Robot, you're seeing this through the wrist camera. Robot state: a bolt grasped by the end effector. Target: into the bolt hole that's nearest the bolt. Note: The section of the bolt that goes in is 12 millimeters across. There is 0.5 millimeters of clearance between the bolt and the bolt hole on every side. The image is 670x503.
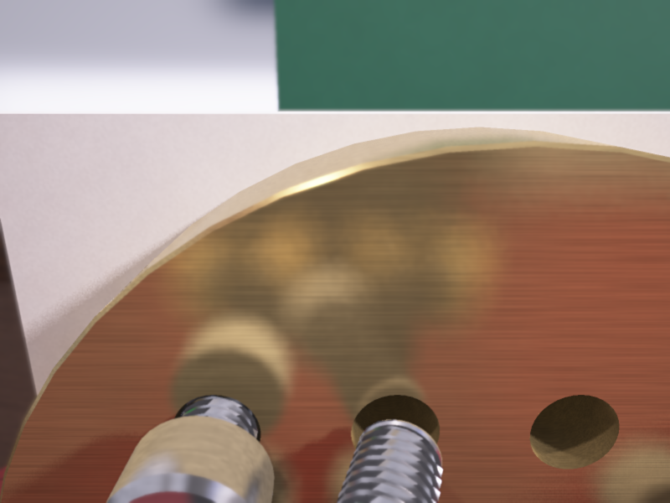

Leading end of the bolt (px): (399, 454)
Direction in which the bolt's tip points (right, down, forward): [0.29, -0.28, 0.91]
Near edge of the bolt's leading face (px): (393, 418)
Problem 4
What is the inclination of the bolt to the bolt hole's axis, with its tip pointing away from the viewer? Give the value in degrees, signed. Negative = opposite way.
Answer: +4
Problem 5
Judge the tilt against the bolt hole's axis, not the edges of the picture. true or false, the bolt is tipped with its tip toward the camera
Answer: false
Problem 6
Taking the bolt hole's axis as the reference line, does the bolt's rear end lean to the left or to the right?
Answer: Left
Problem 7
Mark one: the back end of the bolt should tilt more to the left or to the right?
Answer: right
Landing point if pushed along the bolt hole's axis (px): (395, 433)
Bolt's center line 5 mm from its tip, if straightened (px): (405, 482)
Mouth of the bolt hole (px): (395, 433)
